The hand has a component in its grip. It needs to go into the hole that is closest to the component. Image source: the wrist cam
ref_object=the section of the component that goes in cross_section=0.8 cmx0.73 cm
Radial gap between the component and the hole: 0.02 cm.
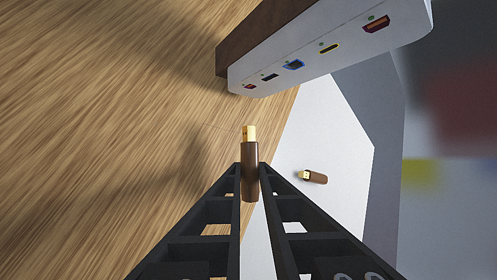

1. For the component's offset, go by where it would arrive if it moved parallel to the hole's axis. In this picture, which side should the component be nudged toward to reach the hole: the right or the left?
It should be nudged toward the right.

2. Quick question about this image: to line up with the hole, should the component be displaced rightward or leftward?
It should be displaced rightward.
